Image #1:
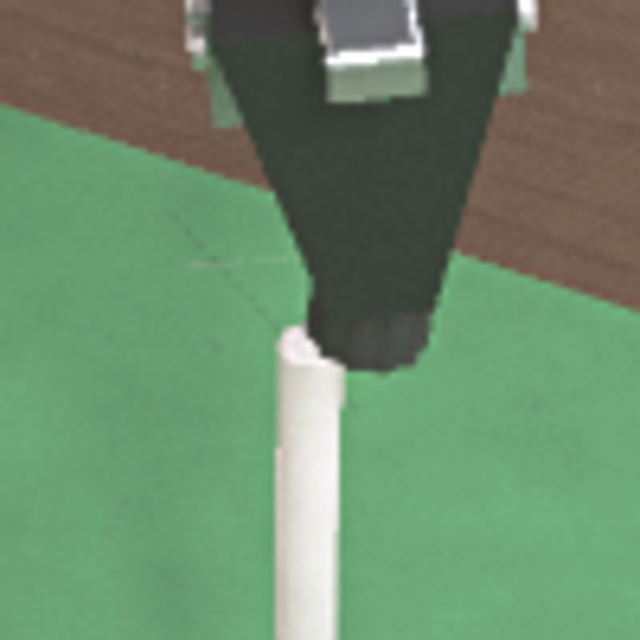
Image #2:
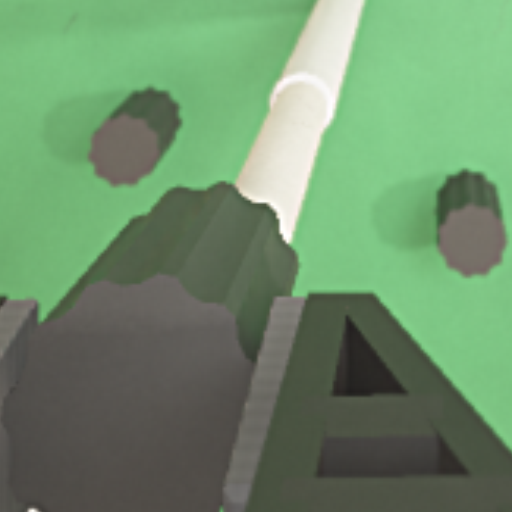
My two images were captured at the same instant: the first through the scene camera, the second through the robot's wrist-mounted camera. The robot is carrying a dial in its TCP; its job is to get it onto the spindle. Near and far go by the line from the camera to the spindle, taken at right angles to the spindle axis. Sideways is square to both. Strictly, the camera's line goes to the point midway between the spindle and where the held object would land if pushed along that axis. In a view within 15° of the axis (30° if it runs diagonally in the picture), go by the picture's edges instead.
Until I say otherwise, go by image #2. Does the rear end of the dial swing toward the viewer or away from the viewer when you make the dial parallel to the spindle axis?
away

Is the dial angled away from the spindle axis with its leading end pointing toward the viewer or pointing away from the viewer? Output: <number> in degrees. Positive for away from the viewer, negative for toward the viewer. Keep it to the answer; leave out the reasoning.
6.1

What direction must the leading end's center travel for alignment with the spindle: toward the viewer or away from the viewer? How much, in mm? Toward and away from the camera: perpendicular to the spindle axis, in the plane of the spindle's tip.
away, 6.3 mm
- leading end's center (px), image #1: (365,333)
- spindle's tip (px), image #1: (310,340)
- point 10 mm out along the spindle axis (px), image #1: (311,277)
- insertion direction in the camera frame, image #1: [0.04, 0.84, 0.54]
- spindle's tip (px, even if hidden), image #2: (202,367)
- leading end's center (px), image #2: (203,284)
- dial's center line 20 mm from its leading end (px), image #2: (135,412)
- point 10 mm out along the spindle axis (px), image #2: (170,450)
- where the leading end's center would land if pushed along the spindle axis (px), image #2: (205,278)
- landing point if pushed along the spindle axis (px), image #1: (365,339)

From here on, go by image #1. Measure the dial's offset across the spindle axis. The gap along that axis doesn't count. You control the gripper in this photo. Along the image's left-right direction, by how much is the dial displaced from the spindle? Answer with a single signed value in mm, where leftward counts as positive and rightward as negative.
-6.7 mm

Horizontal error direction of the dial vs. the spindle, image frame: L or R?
R
